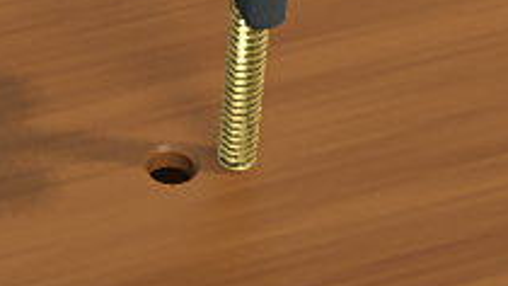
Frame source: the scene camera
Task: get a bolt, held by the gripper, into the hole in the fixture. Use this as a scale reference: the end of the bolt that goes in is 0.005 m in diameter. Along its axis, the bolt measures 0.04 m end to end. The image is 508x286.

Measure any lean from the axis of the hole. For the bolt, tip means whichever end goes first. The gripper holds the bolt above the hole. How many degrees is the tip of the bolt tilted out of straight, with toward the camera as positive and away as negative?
+2.9°

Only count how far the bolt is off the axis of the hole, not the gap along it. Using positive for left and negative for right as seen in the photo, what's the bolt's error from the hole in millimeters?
-8 mm

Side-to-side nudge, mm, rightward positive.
-8 mm

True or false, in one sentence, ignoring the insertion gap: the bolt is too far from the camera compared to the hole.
True, it is too far from the camera.
